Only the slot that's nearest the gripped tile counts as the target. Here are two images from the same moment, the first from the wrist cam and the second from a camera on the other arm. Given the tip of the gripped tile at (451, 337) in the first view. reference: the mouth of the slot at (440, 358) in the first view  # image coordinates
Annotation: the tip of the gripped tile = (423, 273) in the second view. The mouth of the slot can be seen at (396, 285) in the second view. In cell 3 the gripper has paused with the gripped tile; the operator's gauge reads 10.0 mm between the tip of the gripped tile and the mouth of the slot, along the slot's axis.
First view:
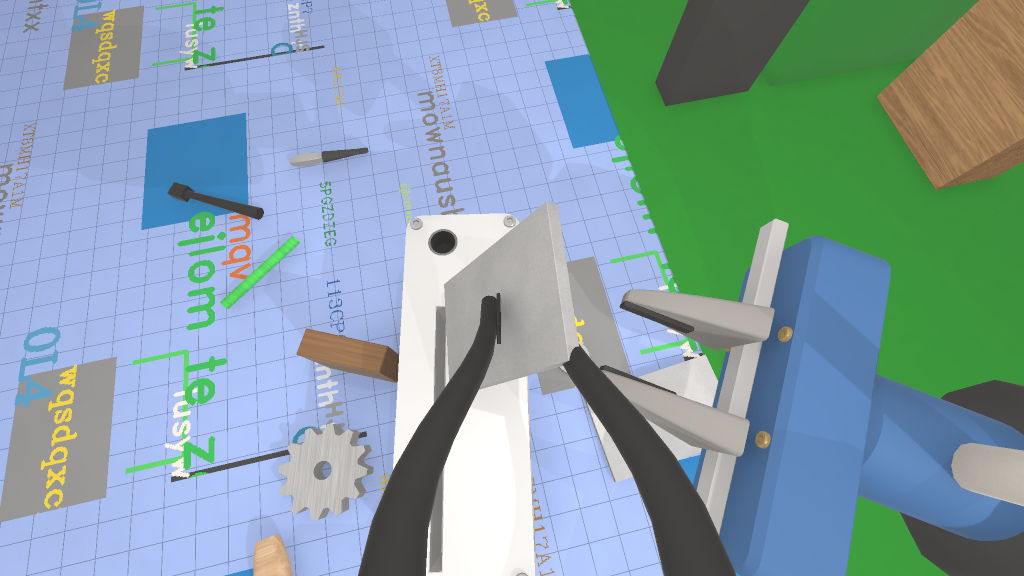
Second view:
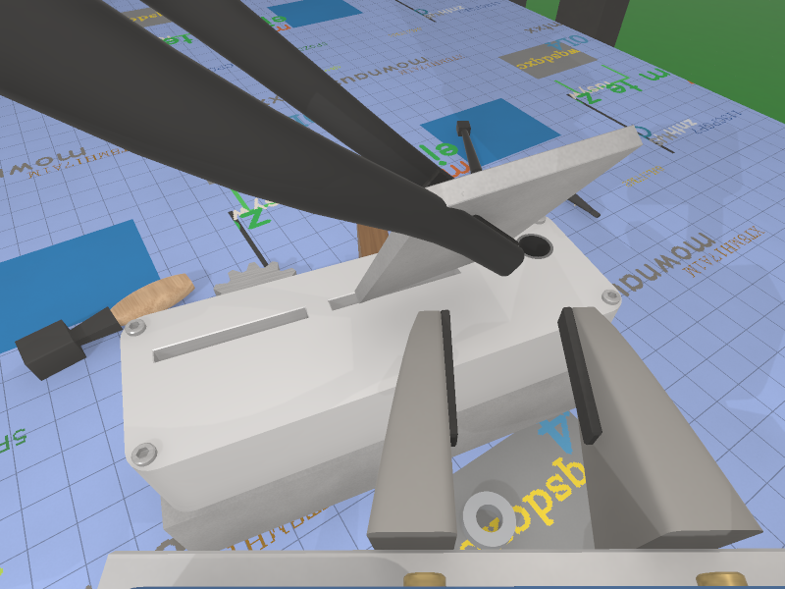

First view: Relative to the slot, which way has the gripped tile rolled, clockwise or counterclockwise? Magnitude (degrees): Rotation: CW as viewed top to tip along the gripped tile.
Counterclockwise, 4.1°

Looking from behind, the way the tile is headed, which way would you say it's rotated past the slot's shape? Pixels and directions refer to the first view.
Counterclockwise.

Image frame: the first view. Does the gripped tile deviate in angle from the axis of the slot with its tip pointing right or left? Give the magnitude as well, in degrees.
Left, 31.4°

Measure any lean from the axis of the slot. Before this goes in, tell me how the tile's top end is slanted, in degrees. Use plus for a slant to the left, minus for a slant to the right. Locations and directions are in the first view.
-31.4°

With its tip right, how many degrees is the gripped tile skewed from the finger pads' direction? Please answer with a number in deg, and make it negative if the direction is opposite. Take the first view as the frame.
-31.5

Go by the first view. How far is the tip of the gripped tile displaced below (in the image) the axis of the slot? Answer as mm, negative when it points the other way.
-8

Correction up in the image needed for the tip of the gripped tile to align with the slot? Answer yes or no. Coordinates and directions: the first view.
No

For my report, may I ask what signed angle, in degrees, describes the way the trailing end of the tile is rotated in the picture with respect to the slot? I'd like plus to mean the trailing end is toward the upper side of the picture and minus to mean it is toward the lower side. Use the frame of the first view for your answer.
+2.1°

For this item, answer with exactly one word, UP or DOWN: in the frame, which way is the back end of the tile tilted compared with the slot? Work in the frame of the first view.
UP

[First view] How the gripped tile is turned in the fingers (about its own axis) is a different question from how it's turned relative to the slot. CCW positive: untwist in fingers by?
-4.4°

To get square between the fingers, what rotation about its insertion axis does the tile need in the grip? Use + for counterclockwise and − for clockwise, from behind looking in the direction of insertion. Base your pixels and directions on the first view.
-4.4°
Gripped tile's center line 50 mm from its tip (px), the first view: (506, 307)
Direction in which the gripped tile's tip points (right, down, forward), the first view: [-0.53, 0.32, 0.79]
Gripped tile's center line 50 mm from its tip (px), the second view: (474, 225)
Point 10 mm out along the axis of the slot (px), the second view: (397, 267)
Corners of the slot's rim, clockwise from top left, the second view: (328, 300), (455, 263), (461, 272), (332, 310)
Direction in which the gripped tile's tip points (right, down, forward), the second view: [-0.23, 0.19, 0.95]
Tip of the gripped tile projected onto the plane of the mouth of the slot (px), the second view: (422, 292)
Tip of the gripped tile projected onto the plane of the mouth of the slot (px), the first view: (454, 342)

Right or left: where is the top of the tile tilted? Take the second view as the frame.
right

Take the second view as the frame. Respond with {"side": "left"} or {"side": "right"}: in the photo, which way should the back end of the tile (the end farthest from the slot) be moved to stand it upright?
{"side": "left"}
